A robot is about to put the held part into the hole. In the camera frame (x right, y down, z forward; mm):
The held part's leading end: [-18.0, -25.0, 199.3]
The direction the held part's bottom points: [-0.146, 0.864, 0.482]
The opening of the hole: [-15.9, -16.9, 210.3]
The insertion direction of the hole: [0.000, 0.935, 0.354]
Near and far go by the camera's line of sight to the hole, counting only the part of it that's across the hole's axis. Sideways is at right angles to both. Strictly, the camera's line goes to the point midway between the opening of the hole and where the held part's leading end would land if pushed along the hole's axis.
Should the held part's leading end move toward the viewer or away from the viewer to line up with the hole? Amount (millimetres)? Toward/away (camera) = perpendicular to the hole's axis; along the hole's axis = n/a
7.2 mm away
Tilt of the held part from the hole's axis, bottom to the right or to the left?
Left
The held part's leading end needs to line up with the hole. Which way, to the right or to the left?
Right
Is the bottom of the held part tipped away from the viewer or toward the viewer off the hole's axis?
Away
